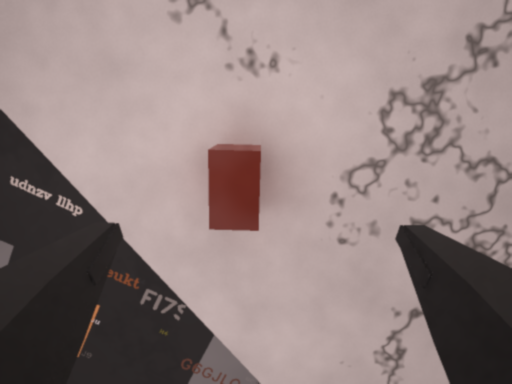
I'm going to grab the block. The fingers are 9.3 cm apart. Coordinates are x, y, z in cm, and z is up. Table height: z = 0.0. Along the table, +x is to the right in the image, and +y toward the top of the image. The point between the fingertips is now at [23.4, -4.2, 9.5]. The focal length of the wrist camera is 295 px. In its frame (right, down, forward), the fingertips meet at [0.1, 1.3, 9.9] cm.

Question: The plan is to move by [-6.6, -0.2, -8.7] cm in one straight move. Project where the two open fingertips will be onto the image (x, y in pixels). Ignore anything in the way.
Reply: [80, 182] and [228, 183]

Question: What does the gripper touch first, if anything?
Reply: The block

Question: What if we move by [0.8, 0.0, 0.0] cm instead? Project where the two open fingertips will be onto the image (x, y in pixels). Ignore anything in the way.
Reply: [145, 229] and [421, 231]

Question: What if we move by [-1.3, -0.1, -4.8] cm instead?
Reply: [138, 196] and [325, 197]
